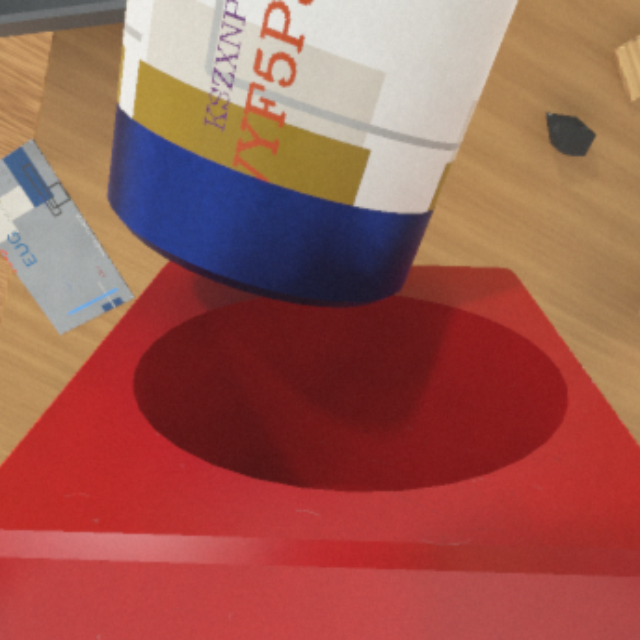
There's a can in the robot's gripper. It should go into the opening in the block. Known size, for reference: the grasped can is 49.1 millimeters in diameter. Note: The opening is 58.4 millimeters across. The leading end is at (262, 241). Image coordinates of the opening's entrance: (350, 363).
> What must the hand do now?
Tilt the can's rear end 16° to the left and 3° further from the camera, pivoting on its leading end. Shift the can 13.3 mm to the right and 26.3 mm nearer to the camera. Then push it straight in.

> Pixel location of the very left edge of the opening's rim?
(138, 362)

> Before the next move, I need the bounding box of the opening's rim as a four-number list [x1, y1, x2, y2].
[134, 291, 567, 491]

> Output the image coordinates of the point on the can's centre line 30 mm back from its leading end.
(314, 36)

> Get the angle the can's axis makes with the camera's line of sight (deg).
72°

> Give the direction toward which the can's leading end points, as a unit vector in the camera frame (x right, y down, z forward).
[-0.30, 0.78, 0.54]

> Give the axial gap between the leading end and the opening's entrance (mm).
9.4 mm

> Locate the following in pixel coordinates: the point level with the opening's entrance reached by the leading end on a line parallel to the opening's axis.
(264, 296)

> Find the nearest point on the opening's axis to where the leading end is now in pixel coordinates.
(353, 298)
